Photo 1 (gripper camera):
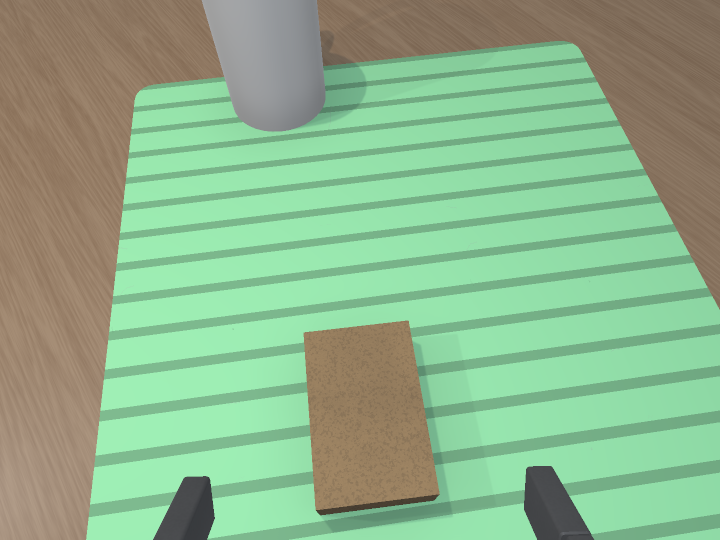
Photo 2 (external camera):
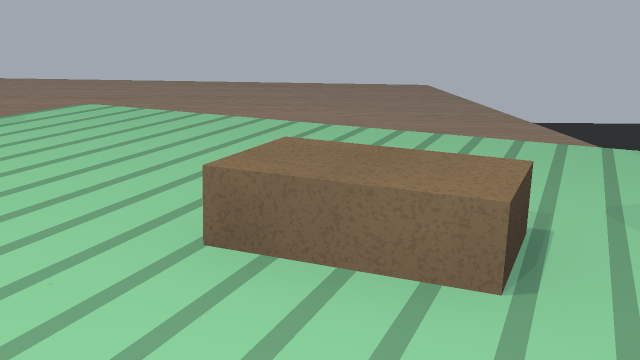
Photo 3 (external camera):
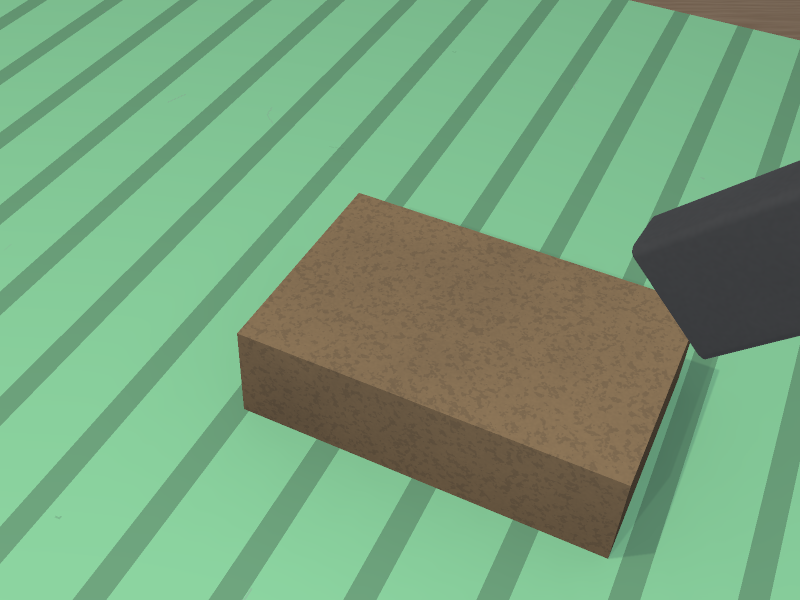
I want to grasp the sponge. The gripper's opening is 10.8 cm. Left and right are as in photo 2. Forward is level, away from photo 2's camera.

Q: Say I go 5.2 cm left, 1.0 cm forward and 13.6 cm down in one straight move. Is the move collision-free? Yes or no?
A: No
